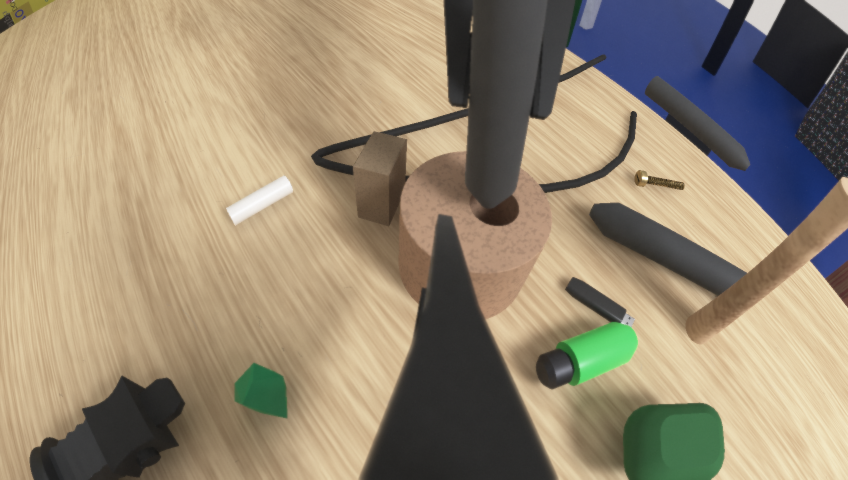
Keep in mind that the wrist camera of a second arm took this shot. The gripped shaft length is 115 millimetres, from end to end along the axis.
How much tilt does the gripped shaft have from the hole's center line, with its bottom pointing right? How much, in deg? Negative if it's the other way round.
5.8

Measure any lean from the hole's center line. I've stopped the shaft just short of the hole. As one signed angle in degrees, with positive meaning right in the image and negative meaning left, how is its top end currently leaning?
-5.8°

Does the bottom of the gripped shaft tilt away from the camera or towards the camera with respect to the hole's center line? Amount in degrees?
Towards, 0.6°
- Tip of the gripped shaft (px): x=488, y=201
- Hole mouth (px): x=494, y=205
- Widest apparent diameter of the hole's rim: 51 px
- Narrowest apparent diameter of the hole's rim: 38 px
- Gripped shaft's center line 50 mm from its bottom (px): x=499, y=110
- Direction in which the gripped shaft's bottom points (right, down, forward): [0.03, 0.59, 0.81]
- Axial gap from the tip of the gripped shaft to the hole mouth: 0.1 cm
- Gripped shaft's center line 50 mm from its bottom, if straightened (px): x=512, y=114
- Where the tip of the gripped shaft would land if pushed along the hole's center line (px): x=487, y=204
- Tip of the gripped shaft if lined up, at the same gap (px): x=495, y=203
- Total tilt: 5.8°
